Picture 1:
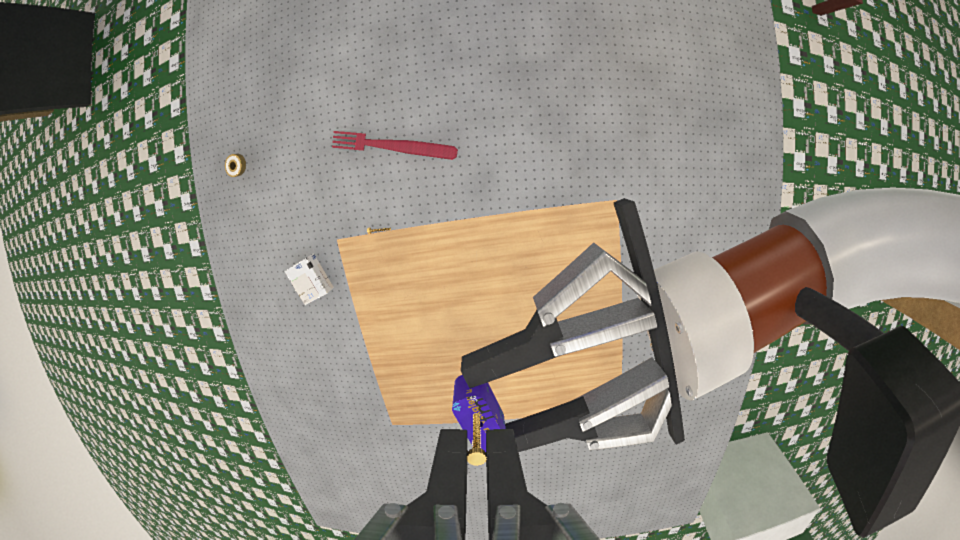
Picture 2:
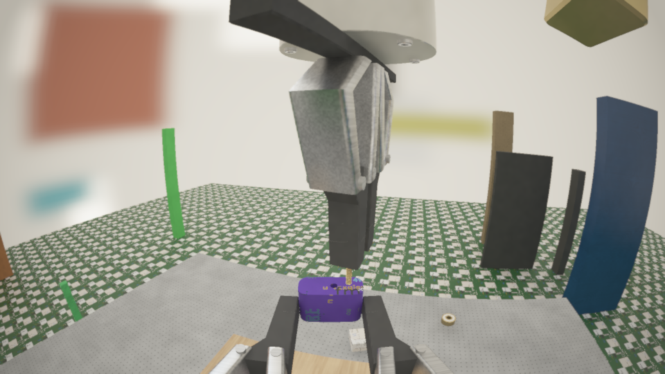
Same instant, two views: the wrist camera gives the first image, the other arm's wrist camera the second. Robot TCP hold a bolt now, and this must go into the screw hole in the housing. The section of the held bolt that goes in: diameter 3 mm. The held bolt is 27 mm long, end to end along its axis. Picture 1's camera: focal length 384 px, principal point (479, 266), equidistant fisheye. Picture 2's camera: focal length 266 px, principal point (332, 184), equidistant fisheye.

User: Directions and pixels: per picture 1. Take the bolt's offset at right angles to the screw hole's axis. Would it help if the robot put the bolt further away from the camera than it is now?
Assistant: Yes

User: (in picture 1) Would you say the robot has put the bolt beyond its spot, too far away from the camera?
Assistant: No

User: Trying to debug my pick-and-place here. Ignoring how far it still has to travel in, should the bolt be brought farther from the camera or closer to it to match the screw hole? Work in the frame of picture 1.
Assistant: Farther

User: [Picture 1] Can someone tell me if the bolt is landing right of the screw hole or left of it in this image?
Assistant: It's landing left of it.
